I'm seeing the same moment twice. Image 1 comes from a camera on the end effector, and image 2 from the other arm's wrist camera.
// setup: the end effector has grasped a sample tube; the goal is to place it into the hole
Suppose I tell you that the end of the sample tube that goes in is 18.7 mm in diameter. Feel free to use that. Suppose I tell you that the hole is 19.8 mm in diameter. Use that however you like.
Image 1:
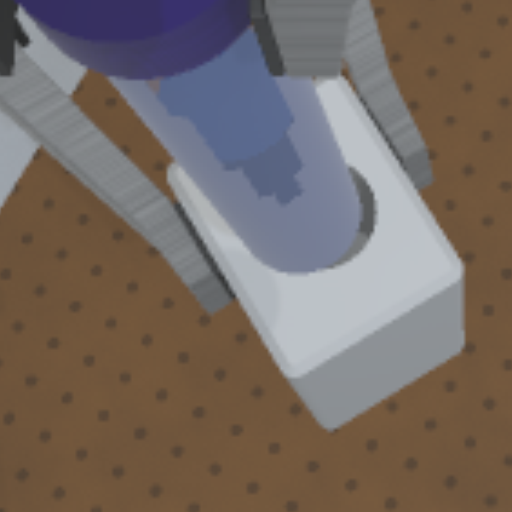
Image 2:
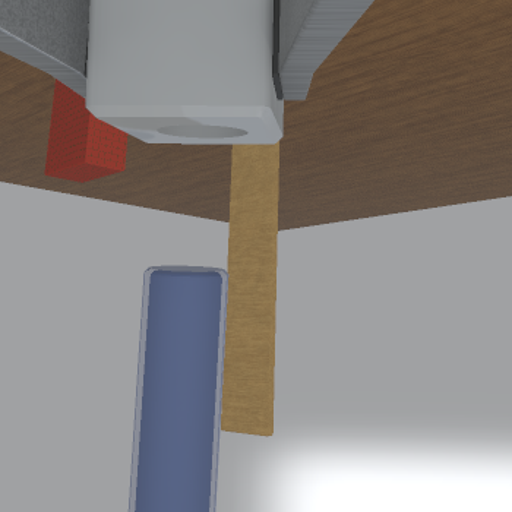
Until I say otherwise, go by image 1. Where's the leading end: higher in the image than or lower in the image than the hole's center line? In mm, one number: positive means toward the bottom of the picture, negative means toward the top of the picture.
8

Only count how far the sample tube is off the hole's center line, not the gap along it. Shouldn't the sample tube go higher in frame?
Yes
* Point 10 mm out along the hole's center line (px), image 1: [313, 198]
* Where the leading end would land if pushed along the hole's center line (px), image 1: [317, 257]
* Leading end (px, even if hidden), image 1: [300, 214]
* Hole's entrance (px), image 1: [318, 213]
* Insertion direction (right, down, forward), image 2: [0.00, -0.99, 0.10]

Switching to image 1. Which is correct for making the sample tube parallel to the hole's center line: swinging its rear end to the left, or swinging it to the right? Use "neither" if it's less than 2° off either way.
neither
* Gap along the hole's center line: 30 mm
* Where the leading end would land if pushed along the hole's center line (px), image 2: [190, 136]
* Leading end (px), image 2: [186, 268]
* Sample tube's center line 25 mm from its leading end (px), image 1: [277, 176]

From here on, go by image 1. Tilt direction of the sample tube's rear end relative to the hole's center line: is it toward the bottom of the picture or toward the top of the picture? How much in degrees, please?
1.8° down
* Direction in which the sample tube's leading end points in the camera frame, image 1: [0.01, 0.21, 0.98]
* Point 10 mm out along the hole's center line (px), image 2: [201, 177]
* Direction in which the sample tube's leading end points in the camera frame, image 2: [0.04, -1.00, 0.09]
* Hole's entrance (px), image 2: [202, 132]
